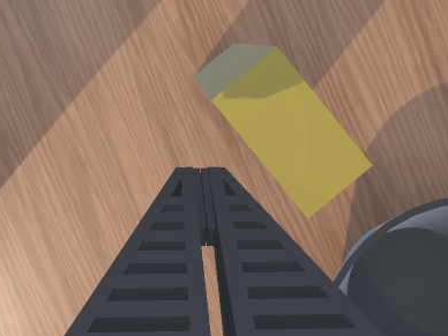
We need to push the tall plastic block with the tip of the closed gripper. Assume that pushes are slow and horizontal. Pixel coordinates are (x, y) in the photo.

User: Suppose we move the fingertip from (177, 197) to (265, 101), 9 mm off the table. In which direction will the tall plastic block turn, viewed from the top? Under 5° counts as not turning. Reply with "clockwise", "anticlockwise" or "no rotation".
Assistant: anticlockwise
